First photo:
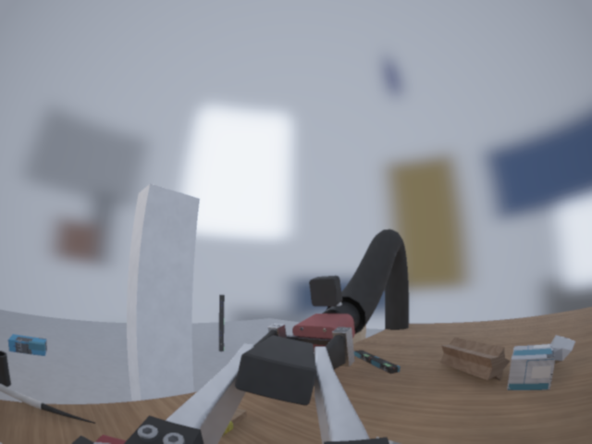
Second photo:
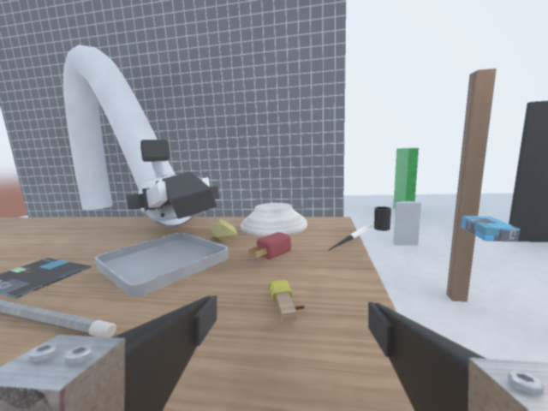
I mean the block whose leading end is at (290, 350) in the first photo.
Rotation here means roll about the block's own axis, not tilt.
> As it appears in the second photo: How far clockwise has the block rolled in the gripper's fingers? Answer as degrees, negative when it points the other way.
-11

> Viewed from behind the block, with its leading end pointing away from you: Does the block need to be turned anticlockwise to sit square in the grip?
yes

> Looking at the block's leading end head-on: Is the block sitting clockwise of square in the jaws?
no
